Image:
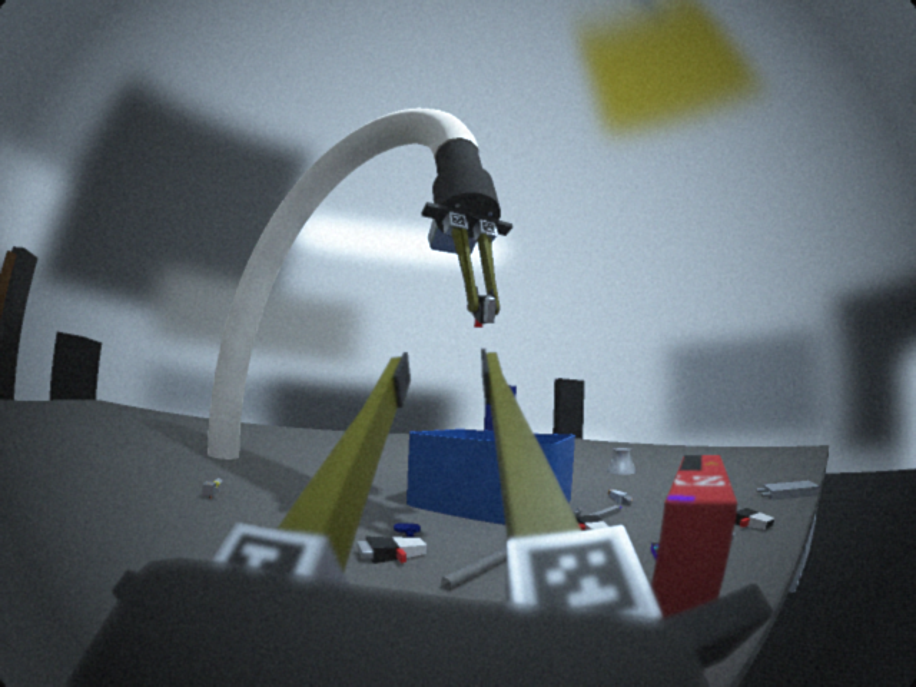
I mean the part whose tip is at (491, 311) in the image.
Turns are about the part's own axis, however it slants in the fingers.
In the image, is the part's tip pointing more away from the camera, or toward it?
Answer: Toward
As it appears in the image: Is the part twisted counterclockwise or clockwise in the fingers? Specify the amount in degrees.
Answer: 8.9 degrees counterclockwise
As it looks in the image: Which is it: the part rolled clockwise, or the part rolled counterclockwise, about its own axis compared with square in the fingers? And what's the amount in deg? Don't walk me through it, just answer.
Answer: 8.9 degrees counterclockwise
